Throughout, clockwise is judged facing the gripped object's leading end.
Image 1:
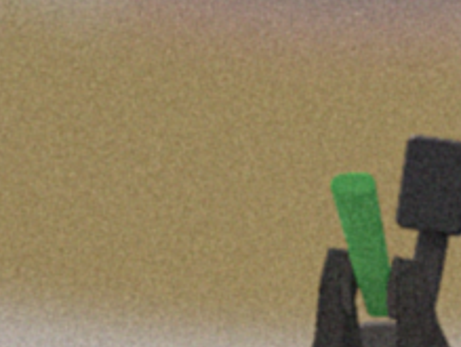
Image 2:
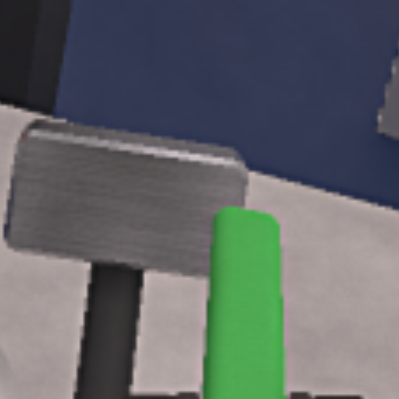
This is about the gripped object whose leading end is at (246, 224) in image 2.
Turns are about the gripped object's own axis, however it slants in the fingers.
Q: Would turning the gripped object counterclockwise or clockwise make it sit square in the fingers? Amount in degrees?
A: 11 degrees clockwise

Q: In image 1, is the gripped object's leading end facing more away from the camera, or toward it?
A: toward

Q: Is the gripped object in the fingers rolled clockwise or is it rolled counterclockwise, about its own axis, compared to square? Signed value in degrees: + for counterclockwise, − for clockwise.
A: 11
